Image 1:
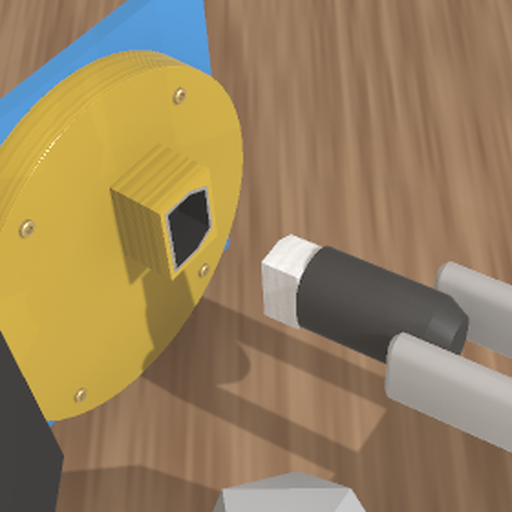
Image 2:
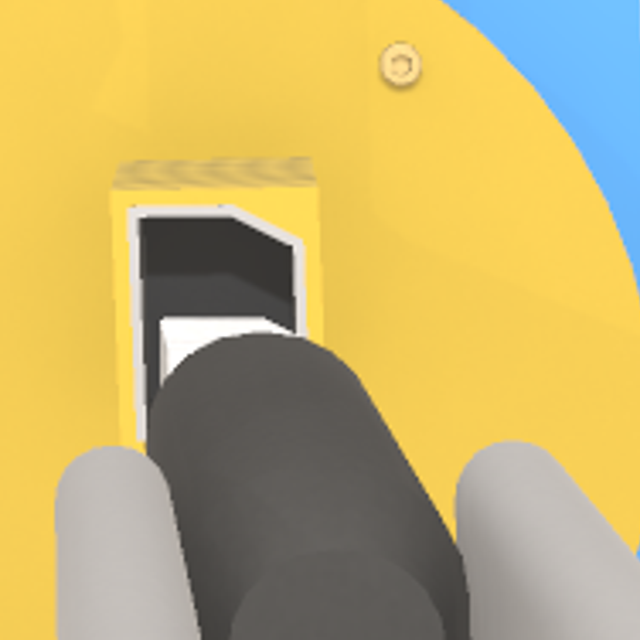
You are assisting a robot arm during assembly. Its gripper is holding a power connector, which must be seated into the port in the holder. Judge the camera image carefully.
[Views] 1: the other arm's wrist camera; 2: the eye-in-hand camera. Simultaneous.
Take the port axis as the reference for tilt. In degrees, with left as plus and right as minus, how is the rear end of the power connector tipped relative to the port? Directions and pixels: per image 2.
-5°
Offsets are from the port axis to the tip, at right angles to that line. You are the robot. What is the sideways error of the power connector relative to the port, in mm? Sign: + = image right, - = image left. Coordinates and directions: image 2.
+2.5 mm
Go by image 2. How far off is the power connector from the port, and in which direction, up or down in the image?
3.1 mm down
